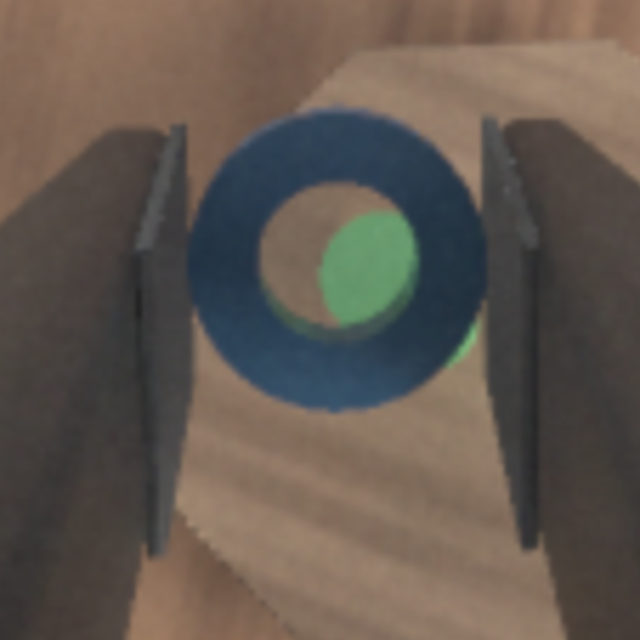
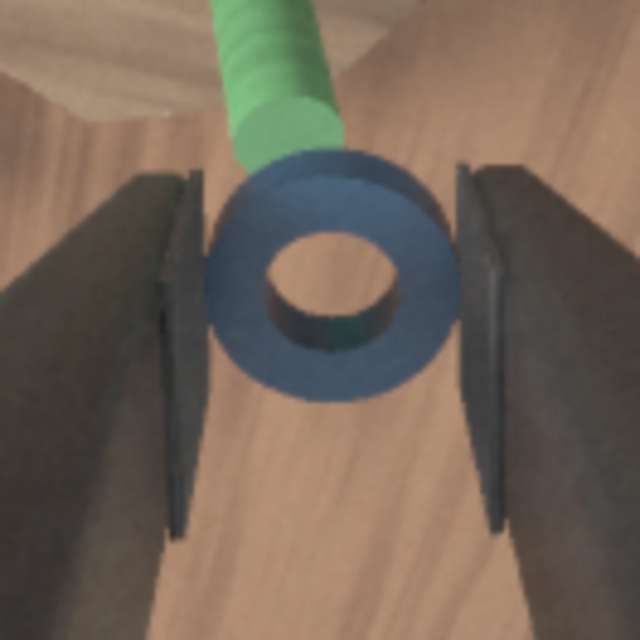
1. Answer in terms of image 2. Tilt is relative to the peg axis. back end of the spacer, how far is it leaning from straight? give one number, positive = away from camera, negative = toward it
-18°
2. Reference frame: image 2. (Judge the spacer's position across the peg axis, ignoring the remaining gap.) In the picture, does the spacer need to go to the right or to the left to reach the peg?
It needs to go to the left.
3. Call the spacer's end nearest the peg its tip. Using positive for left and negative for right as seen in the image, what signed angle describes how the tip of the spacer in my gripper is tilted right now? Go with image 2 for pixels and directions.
-6°
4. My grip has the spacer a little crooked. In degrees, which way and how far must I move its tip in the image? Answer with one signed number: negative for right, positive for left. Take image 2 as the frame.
6°
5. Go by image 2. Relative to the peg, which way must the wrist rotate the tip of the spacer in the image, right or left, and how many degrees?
Left, 6 degrees
